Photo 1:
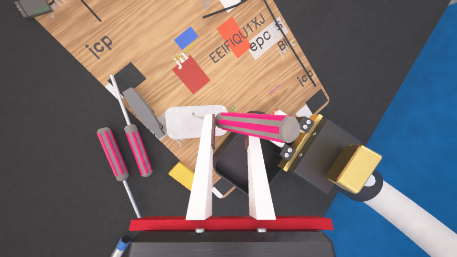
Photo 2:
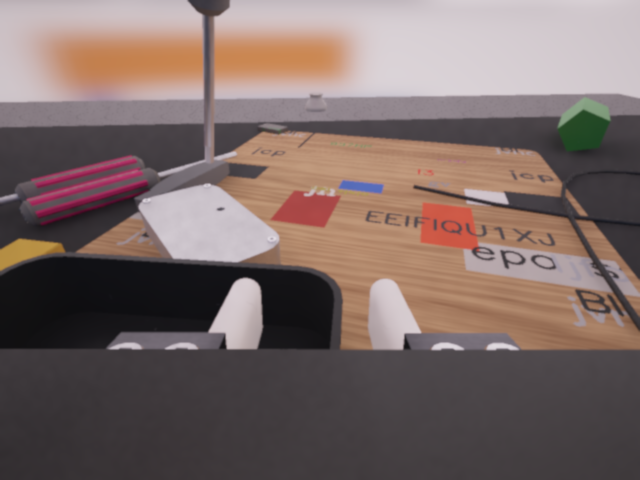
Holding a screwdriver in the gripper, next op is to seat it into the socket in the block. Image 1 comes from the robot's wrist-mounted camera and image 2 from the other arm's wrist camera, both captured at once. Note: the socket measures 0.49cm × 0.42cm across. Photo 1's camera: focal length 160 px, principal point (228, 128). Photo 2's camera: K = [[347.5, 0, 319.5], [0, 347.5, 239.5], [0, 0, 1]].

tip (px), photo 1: (192, 116)
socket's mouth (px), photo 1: (193, 113)
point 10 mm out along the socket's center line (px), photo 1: (193, 114)
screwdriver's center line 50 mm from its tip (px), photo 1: (211, 118)
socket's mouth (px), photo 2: (220, 209)
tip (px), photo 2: (209, 161)
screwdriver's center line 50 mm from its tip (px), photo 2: (208, 57)
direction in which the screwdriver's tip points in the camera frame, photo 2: [-0.23, 0.63, 0.74]
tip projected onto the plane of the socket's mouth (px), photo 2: (217, 208)
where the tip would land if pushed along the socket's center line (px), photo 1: (192, 114)
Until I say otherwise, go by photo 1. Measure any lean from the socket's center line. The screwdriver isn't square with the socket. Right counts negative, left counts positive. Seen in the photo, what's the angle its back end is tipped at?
-22°
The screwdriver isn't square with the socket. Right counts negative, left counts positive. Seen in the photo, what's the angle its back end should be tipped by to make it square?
22°
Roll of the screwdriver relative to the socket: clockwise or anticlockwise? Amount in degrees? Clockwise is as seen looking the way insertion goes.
Unclear from this view: probably between 23° clockwise and 31° anticlockwise. I'd look again from closer, or from another side.
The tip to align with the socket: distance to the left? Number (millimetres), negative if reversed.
-1.5
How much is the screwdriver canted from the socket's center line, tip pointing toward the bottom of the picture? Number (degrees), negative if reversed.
+1
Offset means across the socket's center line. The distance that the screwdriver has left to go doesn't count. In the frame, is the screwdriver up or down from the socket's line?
It's down from the line in the frame.
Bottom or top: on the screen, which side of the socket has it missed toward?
bottom
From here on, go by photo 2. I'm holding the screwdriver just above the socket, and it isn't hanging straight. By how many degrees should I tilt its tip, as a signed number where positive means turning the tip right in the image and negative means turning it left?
7°
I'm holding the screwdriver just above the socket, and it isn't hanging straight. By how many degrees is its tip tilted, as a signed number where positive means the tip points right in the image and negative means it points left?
-7°
